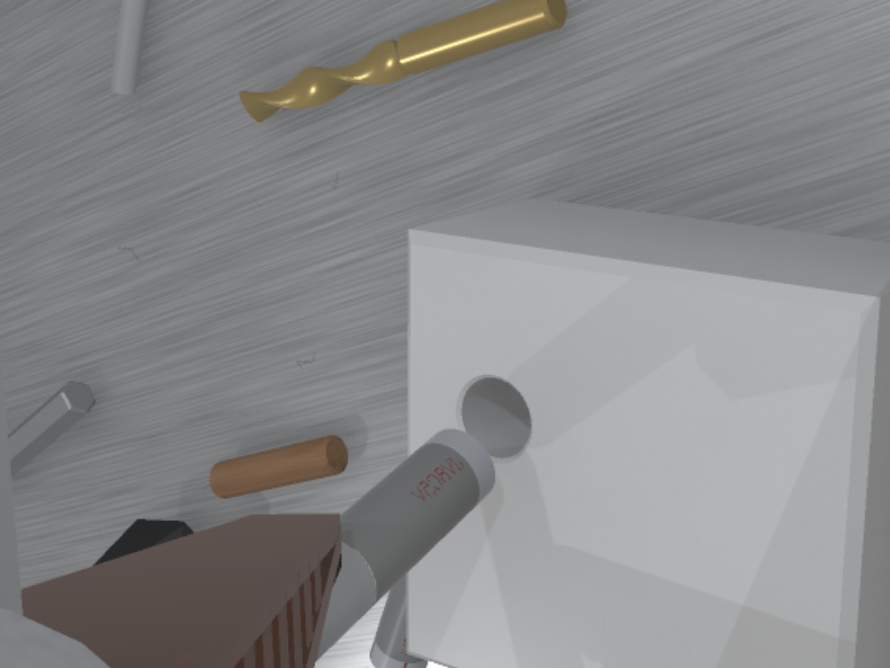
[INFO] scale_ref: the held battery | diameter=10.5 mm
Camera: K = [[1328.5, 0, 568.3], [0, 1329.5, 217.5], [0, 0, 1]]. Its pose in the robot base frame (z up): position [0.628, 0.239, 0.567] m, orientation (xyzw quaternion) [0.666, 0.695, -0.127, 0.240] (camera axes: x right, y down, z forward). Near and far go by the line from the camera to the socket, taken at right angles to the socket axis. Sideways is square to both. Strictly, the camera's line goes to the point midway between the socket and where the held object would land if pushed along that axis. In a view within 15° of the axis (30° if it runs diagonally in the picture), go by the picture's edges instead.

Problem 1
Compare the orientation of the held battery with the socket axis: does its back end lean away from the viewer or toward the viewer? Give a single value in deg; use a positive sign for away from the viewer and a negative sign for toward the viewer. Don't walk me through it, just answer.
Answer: 6
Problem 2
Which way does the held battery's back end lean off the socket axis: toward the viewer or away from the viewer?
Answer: away
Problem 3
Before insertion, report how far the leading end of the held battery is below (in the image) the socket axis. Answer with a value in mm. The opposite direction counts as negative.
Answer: 3.3
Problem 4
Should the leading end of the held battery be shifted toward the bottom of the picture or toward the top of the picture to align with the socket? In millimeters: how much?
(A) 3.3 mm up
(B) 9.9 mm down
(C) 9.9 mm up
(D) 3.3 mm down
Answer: A
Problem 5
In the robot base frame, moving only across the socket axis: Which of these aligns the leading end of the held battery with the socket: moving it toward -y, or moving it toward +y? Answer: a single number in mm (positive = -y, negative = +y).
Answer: 0.3
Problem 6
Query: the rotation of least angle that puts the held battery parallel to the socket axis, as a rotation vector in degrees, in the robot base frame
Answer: [1, -12, 0]
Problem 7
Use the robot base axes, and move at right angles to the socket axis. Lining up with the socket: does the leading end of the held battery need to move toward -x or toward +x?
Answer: -x
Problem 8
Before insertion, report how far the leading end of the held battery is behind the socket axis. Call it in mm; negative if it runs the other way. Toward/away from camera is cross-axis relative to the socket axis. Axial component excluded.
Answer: 1.7
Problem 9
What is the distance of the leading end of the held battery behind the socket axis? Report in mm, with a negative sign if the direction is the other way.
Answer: 1.7
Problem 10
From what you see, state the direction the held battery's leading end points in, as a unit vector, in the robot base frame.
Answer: [-0.21, -0.01, -0.98]
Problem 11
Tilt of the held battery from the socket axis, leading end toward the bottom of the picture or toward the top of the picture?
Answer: up
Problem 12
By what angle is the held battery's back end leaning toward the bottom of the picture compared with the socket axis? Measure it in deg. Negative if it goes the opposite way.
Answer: 11
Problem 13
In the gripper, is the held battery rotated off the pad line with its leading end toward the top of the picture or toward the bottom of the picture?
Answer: up
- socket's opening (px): (493, 419)
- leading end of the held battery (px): (463, 462)
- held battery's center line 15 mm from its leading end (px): (396, 523)
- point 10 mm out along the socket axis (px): (451, 440)
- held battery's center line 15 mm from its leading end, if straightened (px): (393, 499)
